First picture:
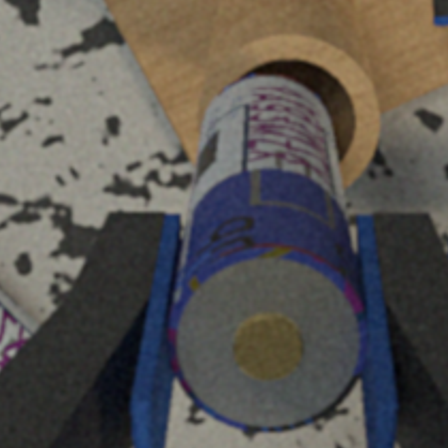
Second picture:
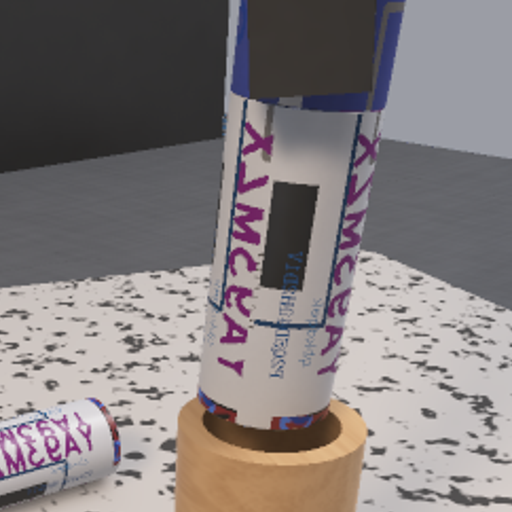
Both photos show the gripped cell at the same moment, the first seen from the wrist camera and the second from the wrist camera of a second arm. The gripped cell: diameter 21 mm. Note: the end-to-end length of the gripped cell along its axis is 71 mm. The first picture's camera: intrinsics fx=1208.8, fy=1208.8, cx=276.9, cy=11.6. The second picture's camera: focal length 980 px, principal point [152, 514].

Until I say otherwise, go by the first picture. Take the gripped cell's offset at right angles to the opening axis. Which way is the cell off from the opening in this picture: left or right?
left

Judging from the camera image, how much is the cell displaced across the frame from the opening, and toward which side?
3.5 mm toward the left

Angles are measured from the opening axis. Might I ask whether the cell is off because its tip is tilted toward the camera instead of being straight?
No

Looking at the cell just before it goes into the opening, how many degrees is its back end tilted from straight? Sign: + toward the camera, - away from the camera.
+3°

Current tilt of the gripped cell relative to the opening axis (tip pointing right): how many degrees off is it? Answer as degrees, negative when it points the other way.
-1

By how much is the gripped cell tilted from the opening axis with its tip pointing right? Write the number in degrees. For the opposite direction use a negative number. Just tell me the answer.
-1

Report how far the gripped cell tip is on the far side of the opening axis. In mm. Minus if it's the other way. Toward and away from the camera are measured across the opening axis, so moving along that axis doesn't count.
1.6

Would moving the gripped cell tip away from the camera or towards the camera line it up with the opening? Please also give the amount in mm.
1.6 mm towards
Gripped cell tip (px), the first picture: [266, 135]
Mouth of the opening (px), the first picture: [288, 122]
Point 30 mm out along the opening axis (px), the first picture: [289, 199]
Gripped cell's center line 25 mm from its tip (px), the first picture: [267, 190]
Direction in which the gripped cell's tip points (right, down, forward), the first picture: [-0.01, -0.21, 0.98]
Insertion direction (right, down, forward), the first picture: [0.00, -0.26, 0.96]
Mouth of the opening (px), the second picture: [271, 421]
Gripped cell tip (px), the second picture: [262, 402]
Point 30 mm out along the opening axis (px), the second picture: [289, 228]
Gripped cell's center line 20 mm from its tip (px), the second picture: [280, 279]
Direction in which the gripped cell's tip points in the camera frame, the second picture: [-0.08, 0.85, 0.52]
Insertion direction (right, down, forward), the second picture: [-0.02, 0.86, 0.50]
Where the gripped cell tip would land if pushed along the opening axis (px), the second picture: [261, 412]
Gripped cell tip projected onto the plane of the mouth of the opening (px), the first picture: [266, 131]
